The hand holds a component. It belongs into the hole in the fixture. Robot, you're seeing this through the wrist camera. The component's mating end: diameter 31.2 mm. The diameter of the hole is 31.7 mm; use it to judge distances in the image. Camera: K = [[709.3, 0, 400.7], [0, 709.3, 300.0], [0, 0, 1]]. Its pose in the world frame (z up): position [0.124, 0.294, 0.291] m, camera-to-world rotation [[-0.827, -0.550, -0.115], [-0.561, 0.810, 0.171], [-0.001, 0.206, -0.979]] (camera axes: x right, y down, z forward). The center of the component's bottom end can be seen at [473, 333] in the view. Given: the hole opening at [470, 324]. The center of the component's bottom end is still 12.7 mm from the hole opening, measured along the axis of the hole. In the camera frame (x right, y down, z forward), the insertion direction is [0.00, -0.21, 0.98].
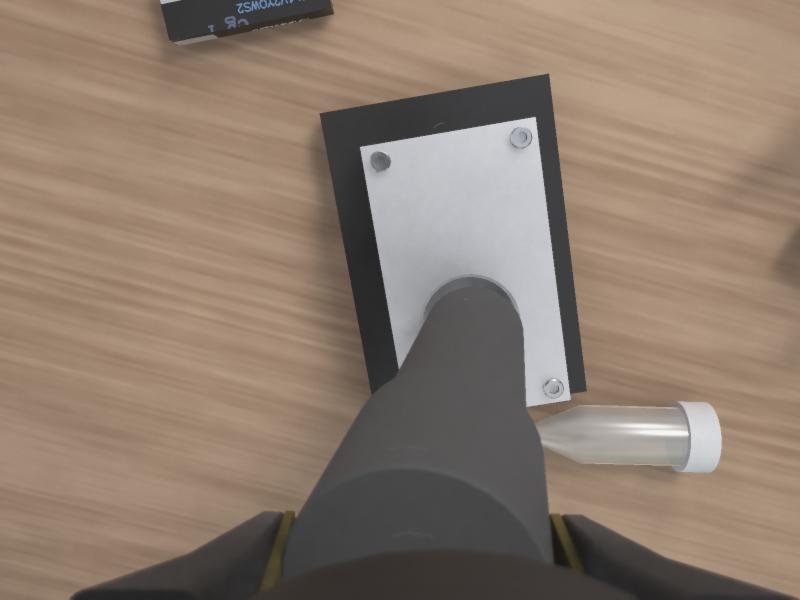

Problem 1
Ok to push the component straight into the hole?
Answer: Not yet. Tilt the component's back end 9° to the right, pivoting on its tip. Then guide it straight in.

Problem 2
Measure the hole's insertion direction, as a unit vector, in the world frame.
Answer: [0.00, 0.00, -1.00]

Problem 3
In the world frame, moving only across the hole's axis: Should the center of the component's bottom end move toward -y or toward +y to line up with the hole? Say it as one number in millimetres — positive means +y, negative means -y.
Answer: 0.0

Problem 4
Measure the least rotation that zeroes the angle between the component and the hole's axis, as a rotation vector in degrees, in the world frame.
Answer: [5, -7, 0]

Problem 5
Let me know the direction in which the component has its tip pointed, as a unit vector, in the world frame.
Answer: [-0.13, -0.09, -0.99]
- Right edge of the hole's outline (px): [517, 324]
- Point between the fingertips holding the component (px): [422, 529]
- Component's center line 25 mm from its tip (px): [468, 356]
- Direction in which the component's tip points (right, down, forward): [0.16, -0.21, 0.97]
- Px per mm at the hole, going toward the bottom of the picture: 2.9
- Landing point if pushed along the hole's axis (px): [470, 324]
